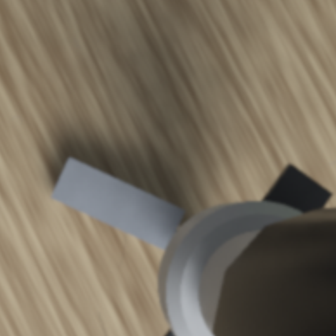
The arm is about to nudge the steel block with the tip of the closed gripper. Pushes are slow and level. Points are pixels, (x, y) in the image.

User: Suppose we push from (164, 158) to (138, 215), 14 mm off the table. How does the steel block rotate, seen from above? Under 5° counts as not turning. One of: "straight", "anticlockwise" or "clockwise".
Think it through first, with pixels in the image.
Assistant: In the image, it goes mostly down.
The center of mass is at (117, 204).
The push's line passes right of the center of mass.
Pushing down, right of the center of mass, turns it clockwise.
Answer: clockwise
